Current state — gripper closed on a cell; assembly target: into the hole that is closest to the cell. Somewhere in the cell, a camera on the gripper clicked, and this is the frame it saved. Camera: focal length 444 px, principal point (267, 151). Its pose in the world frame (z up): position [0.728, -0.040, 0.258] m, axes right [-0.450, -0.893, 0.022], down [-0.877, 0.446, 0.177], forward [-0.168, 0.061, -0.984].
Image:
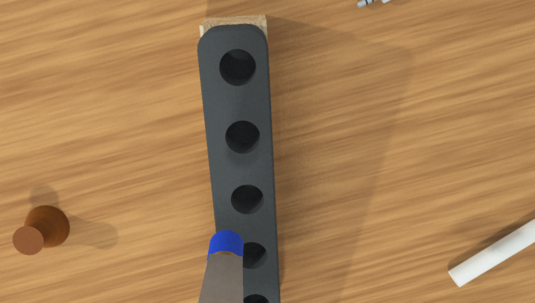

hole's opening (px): (247, 199)
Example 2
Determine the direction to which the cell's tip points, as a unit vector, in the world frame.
[0.16, -0.07, -0.98]
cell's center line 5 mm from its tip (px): (225, 251)
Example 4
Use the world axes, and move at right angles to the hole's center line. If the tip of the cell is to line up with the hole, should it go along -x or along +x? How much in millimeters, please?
5 mm -x
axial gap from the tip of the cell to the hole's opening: 44 mm
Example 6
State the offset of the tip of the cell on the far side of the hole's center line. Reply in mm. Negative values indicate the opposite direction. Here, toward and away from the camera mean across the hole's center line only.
0
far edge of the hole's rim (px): (246, 214)
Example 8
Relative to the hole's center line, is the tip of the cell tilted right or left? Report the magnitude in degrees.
0°
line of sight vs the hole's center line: 27°
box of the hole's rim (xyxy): [230, 184, 263, 214]
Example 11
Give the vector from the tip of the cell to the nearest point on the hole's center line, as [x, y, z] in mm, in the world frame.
[-4.6, -7.0, -0.3]
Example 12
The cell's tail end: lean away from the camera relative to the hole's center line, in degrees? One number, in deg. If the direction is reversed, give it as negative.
0
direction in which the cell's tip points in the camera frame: [-0.03, -0.35, 0.94]
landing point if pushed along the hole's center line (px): (231, 198)
